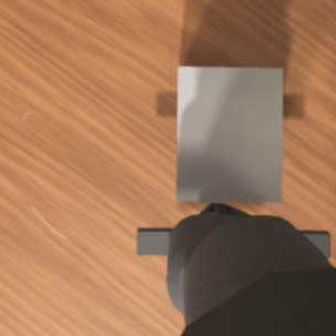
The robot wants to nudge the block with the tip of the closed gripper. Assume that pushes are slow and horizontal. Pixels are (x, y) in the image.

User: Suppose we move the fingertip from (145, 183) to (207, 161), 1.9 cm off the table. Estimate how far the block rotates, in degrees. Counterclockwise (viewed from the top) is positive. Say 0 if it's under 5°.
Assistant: 31
